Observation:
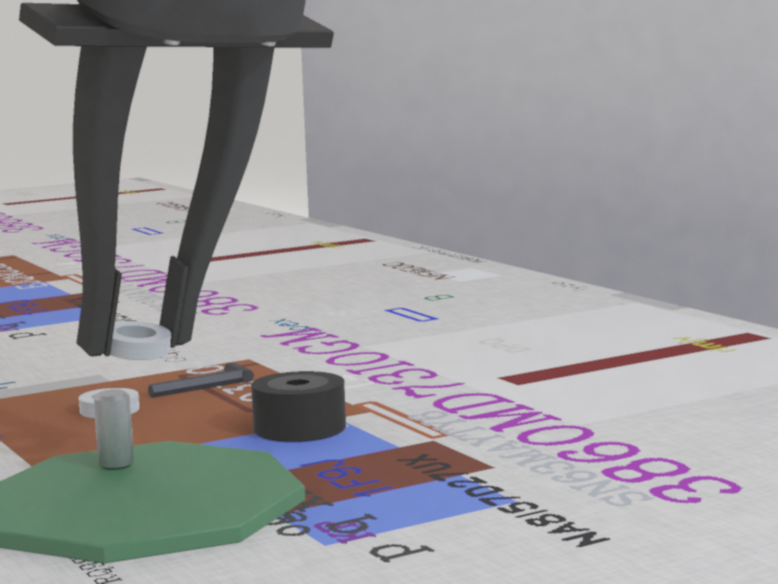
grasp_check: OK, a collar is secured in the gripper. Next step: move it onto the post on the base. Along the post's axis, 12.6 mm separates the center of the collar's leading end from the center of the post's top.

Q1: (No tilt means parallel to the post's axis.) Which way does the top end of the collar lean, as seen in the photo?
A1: Right
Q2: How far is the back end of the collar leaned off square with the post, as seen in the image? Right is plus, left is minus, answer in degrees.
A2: 7°
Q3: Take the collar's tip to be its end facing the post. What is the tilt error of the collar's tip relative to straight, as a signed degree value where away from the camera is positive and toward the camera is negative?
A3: +6°
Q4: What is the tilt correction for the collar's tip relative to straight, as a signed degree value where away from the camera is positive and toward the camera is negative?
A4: -6°
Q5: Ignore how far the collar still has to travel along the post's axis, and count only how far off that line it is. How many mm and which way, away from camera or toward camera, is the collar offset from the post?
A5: 7.2 mm away from the camera.
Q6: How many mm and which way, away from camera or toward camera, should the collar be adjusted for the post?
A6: 7.2 mm toward the camera.
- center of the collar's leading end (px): [135, 349]
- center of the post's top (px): [111, 392]
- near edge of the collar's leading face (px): [135, 360]
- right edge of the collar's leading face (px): [169, 350]
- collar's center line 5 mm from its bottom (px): [135, 335]
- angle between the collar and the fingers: 9°
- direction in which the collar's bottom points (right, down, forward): [-0.11, 0.96, 0.27]
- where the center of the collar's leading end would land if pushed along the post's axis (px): [137, 385]
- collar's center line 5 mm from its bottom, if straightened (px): [134, 334]
